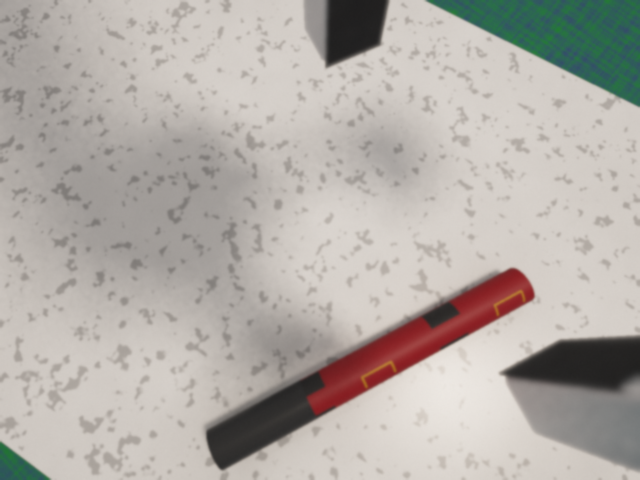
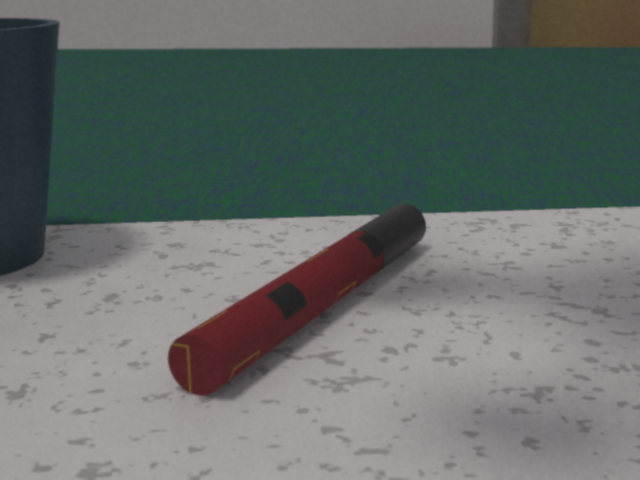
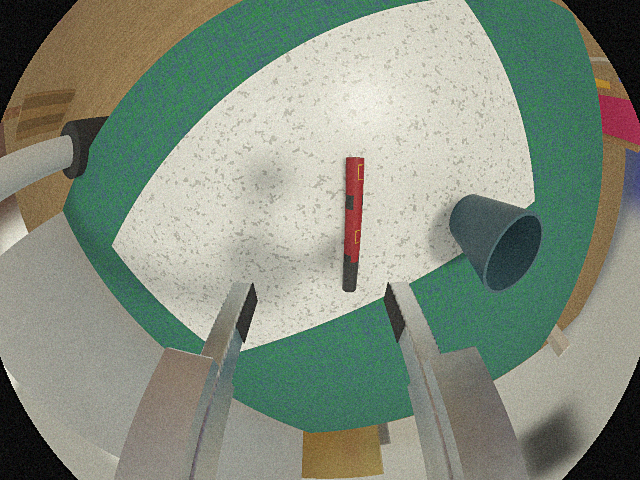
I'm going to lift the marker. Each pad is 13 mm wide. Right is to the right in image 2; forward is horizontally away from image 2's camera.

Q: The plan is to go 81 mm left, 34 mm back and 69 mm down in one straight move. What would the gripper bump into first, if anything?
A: Nothing
